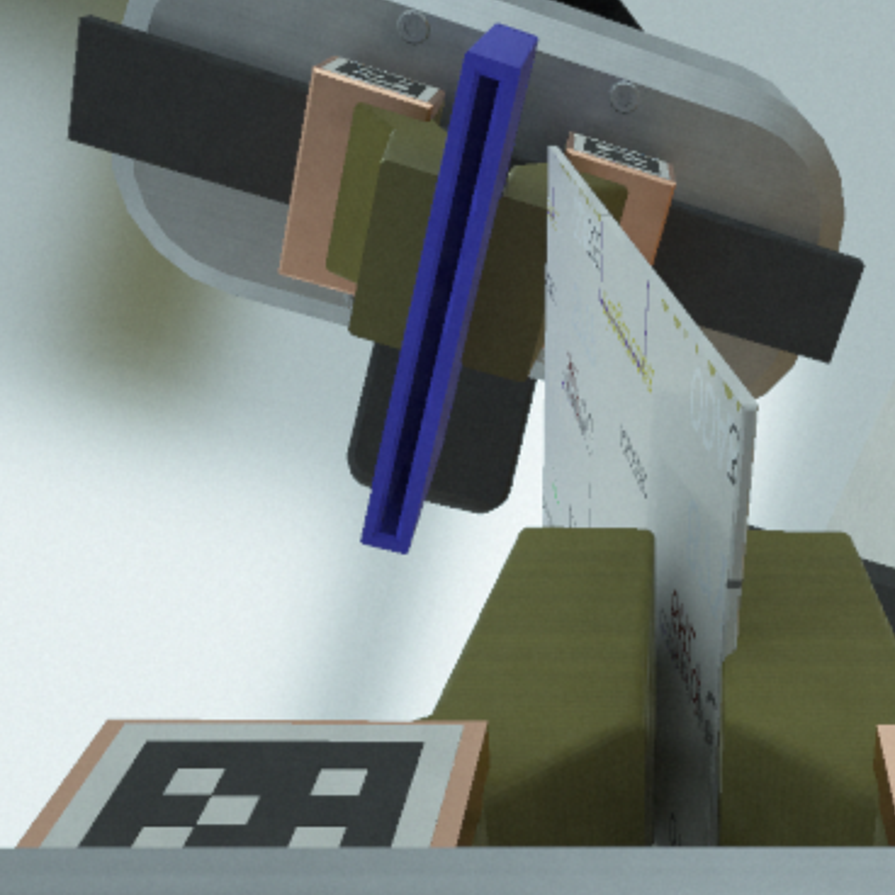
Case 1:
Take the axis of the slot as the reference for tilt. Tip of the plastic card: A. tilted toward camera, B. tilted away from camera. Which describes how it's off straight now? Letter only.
B
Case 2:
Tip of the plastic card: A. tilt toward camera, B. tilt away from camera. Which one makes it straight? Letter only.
A
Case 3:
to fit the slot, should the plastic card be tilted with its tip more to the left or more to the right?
right
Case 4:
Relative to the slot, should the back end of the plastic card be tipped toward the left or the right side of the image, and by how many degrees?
Toward the left side, 8.6 degrees
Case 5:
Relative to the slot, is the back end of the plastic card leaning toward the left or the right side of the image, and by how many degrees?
Toward the right side, 8.6 degrees
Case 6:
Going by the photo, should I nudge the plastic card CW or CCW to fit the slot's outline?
Nudge it 13.0° CW.
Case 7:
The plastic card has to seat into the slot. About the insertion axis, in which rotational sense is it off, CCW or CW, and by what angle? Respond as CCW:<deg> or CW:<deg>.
CCW:13.0
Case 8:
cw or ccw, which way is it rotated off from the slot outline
ccw
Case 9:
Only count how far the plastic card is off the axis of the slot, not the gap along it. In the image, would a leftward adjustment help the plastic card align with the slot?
Yes
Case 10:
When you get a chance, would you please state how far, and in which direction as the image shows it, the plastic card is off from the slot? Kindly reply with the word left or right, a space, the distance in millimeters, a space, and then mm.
right 14.1 mm
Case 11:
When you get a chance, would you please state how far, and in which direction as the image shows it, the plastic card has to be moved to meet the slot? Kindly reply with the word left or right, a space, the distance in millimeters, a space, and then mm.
left 14.1 mm
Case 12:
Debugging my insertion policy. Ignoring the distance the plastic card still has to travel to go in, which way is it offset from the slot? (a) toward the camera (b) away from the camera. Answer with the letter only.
b
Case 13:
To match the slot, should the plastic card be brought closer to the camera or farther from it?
Closer
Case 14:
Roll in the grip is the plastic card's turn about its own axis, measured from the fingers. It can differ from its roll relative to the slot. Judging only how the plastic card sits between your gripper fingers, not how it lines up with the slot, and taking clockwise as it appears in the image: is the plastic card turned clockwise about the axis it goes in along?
Yes
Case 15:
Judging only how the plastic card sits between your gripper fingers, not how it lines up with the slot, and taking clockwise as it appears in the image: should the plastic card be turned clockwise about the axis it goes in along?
No
